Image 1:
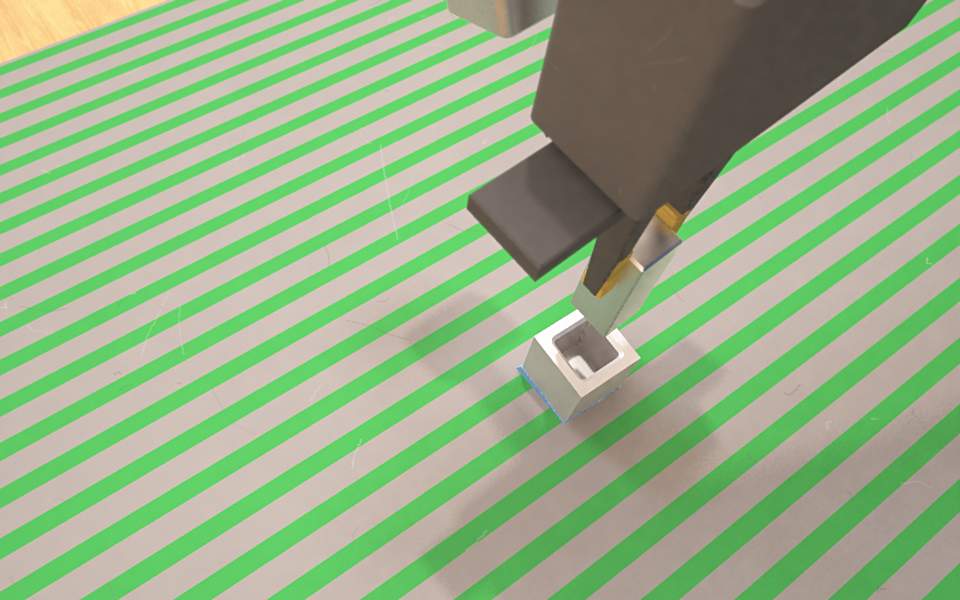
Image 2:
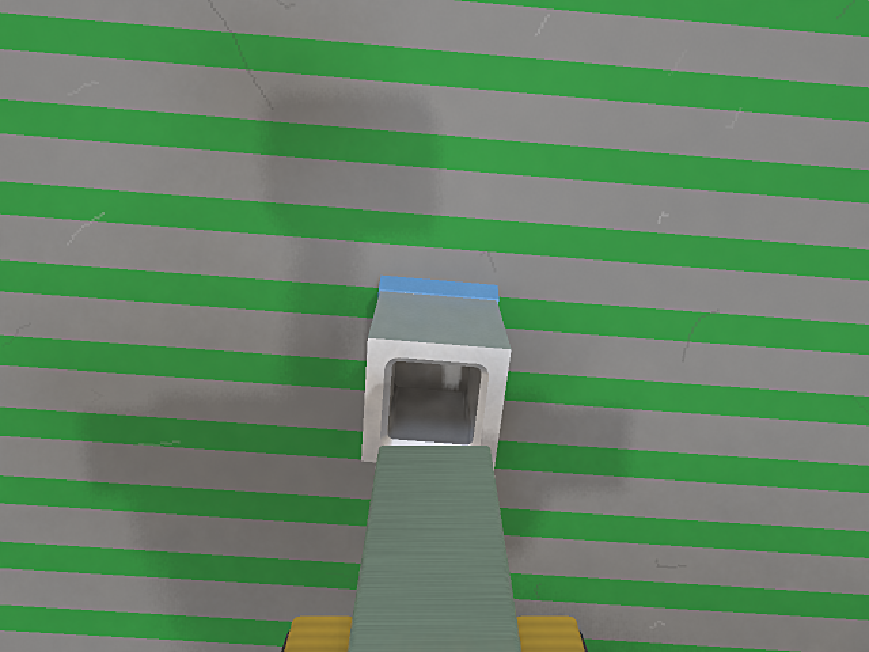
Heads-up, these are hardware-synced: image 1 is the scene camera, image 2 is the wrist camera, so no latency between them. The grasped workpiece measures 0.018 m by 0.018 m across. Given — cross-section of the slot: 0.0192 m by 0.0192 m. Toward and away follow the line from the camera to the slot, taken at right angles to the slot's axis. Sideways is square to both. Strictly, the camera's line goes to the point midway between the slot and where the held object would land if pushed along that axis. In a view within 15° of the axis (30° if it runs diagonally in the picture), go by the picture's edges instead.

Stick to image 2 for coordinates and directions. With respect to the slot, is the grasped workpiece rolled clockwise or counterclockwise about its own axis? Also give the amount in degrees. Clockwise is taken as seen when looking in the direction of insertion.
Counterclockwise, 5.0°

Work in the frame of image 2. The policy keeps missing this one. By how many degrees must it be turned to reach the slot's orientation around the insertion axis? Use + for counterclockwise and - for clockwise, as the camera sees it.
-5.0°

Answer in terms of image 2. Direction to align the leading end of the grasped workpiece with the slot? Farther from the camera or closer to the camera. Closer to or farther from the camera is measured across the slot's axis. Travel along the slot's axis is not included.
Farther

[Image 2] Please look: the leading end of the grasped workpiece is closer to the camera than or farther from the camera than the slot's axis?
Closer

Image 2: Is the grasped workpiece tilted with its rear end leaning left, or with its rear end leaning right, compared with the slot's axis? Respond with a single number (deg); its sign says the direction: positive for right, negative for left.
0.0
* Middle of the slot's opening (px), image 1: x=587, y=347
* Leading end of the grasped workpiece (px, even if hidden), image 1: x=604, y=306
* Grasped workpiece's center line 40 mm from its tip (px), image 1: x=635, y=249
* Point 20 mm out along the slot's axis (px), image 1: x=599, y=325
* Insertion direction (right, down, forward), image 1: [-0.10, 0.45, 0.89]
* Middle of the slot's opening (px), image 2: x=433, y=407
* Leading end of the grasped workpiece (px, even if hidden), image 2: x=434, y=489
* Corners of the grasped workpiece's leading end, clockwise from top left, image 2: x=384, y=447, x=484, y=447, x=481, y=529, x=387, y=529
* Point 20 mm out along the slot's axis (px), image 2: x=433, y=459
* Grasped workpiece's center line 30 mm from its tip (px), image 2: x=434, y=639
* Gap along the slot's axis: 32 mm
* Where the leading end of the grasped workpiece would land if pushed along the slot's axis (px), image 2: x=434, y=398
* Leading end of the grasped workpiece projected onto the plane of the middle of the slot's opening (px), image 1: x=584, y=342
